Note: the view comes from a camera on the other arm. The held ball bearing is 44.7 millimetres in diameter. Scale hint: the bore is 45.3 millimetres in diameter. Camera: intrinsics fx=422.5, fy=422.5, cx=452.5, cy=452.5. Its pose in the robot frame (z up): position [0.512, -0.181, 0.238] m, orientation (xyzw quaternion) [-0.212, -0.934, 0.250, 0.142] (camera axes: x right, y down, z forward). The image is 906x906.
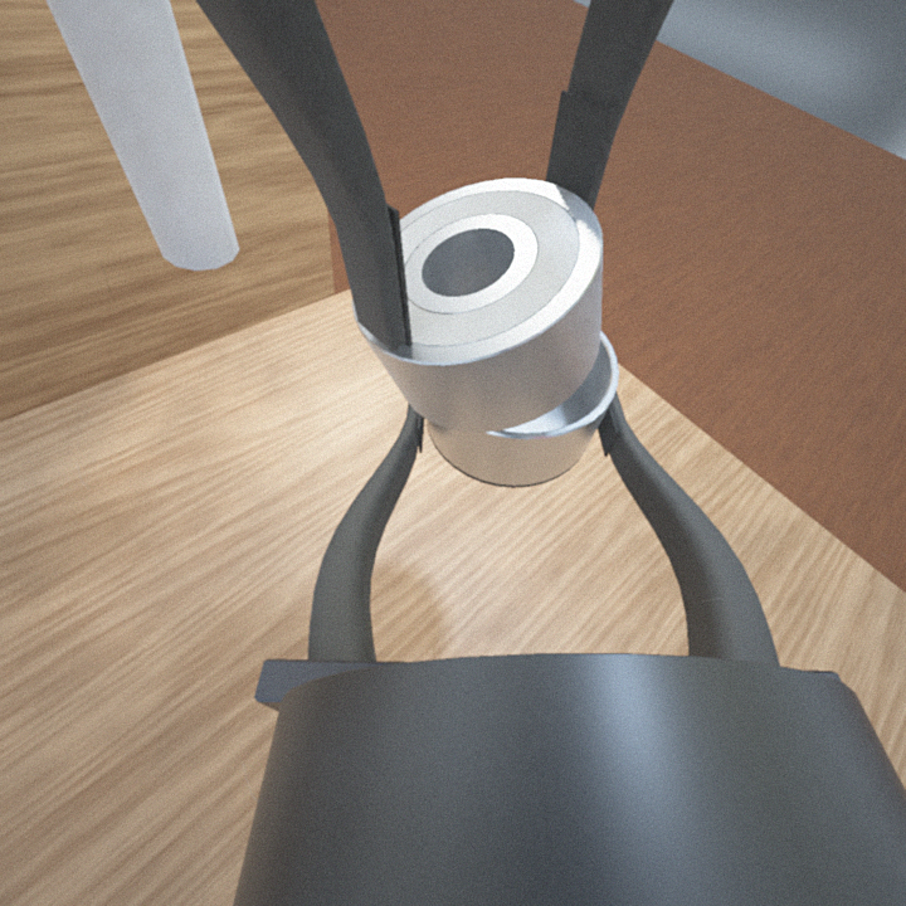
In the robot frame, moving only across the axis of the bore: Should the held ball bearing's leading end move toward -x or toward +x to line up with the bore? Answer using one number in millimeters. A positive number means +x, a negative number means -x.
-10
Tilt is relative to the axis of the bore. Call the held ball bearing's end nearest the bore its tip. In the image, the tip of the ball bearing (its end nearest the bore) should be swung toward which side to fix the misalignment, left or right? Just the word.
left
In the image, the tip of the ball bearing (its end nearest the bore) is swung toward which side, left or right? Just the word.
right
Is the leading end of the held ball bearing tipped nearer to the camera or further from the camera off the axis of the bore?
further
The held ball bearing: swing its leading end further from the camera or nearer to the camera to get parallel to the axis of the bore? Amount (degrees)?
nearer, 7°
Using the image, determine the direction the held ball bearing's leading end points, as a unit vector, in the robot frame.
[-0.41, 0.14, -0.90]
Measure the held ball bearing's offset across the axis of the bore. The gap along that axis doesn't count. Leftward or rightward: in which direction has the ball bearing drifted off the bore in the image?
Leftward
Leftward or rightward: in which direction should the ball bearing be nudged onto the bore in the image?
Rightward
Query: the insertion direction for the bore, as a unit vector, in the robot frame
[-0.14, 0.06, -0.99]
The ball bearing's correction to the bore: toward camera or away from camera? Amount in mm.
Away from camera, 8 mm.
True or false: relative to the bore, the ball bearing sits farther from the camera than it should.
False
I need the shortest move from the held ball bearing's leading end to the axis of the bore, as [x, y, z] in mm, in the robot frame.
[-10.4, -2.4, 1.3]
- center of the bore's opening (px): [519, 356]
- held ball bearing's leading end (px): [491, 342]
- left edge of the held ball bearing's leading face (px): [399, 348]
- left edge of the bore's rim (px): [430, 344]
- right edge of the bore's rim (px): [611, 369]
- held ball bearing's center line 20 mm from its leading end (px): [468, 267]
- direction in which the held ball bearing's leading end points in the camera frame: [0.28, 0.45, 0.85]
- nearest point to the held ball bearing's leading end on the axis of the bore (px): [526, 320]
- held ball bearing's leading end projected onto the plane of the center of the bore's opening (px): [487, 378]
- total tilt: 17°
